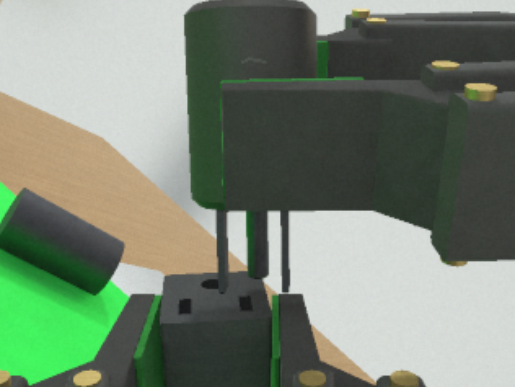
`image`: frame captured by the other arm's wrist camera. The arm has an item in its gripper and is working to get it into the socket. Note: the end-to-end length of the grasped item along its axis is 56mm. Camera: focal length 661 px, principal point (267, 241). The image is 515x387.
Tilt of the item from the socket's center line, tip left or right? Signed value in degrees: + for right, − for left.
0
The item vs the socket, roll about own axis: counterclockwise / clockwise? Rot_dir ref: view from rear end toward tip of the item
Clockwise
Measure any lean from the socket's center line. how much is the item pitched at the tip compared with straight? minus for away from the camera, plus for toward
+9°
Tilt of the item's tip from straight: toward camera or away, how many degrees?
Toward, 9°
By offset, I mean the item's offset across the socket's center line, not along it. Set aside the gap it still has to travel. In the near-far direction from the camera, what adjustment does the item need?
Move it farther from the camera.
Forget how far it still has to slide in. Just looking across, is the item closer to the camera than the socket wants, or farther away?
closer
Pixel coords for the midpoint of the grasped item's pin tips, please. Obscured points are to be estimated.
(256, 283)
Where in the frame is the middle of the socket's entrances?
(214, 294)
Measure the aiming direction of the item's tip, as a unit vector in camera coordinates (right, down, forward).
[0.02, 0.98, 0.19]
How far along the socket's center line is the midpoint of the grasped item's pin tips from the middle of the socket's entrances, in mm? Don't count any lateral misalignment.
3.7 mm
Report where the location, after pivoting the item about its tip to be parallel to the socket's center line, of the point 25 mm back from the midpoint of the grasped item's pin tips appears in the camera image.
(255, 168)
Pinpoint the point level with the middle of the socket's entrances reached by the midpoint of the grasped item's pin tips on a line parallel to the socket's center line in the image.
(256, 299)
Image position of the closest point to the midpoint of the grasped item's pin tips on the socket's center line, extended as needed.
(214, 279)
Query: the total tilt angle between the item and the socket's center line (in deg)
9
